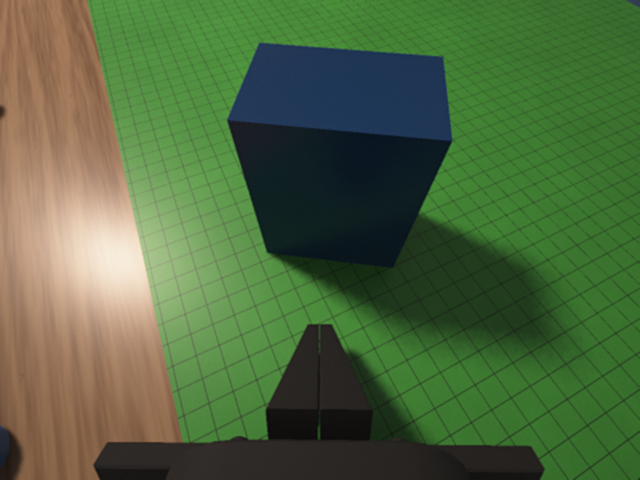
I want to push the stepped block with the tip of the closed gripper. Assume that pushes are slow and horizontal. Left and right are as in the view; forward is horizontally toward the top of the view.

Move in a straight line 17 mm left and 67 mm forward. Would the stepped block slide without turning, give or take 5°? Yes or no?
No

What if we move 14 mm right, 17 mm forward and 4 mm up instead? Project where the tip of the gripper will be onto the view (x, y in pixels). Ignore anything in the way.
[356, 291]
